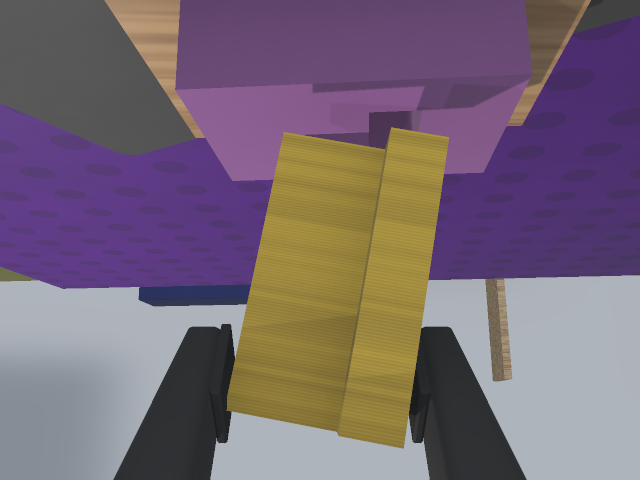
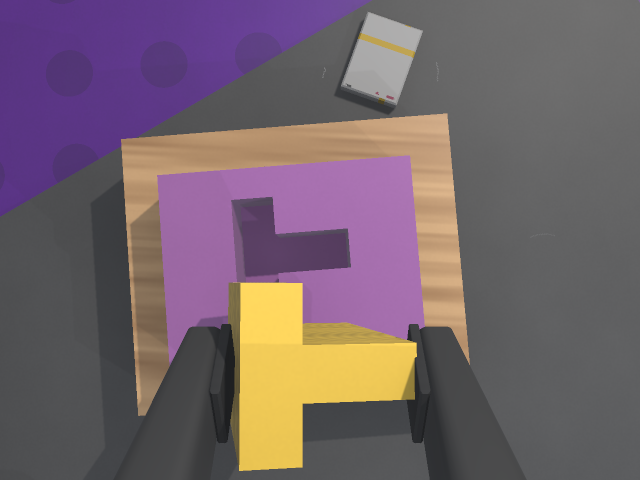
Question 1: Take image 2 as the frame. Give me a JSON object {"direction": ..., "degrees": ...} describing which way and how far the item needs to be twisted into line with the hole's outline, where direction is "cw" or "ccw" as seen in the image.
{"direction": "ccw", "degrees": 4}
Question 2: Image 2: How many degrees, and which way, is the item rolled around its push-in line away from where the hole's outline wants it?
4° clockwise.
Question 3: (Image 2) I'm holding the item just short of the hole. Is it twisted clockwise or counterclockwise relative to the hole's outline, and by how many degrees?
Clockwise, 4 degrees.
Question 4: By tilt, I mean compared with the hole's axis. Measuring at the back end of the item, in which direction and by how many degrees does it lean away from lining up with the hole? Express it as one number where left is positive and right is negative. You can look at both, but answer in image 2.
-11°
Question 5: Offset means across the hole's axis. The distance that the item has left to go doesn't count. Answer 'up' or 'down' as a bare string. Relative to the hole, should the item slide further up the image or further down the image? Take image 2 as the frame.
up
